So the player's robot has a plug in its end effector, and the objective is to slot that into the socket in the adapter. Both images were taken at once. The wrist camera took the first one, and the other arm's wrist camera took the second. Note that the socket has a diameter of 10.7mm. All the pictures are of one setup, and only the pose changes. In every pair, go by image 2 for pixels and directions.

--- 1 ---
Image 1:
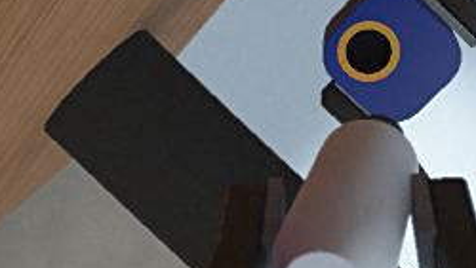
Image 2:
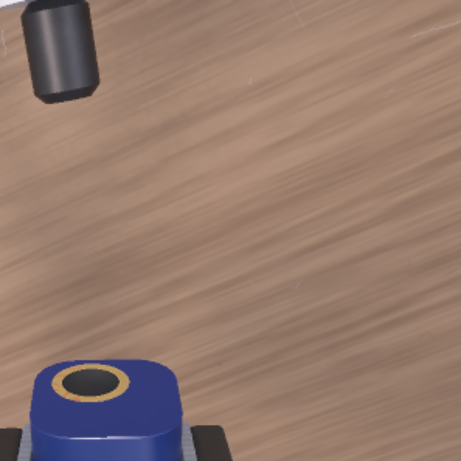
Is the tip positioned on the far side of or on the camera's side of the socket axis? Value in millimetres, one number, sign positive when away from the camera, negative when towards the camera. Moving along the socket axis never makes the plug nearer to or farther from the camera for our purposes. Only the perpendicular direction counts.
-2

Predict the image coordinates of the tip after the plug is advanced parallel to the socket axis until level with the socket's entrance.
(79, 388)

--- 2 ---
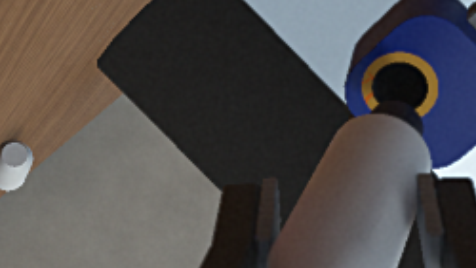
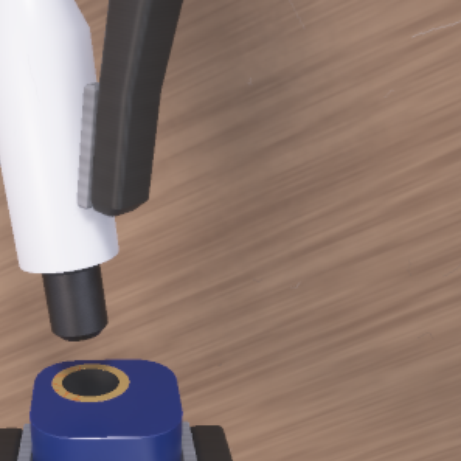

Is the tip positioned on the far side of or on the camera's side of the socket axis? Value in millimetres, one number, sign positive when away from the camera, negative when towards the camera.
-1

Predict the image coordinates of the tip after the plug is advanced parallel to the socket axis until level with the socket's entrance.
(82, 386)

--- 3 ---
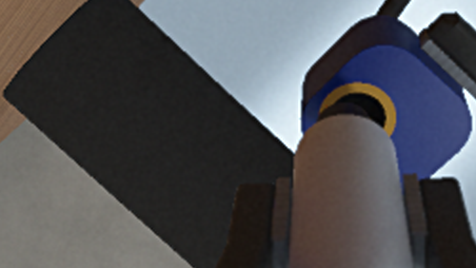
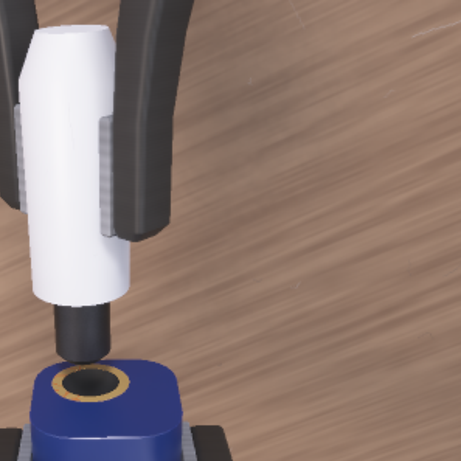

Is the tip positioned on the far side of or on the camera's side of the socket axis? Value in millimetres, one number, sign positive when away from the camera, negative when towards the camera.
+3

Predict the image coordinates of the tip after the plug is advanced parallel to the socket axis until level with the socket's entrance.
(84, 375)

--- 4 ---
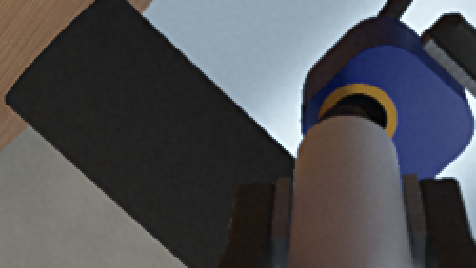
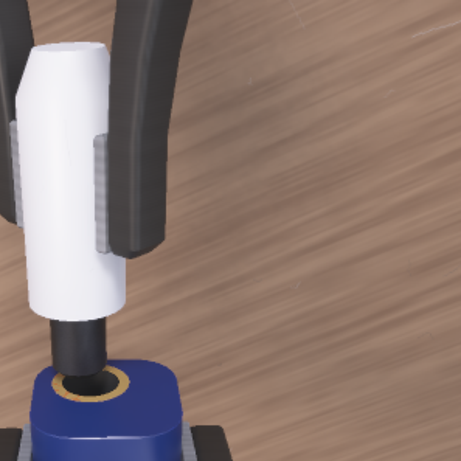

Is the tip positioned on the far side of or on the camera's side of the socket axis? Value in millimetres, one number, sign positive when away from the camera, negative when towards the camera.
+1

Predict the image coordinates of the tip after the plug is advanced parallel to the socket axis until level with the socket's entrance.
(79, 378)
